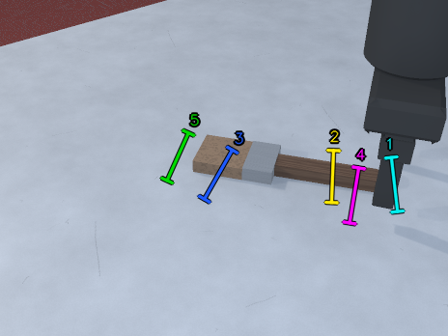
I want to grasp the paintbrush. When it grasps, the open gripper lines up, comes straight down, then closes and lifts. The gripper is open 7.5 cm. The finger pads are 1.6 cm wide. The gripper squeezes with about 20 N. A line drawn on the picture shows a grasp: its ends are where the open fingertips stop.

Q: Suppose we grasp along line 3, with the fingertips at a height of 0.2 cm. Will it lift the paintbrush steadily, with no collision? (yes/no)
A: no
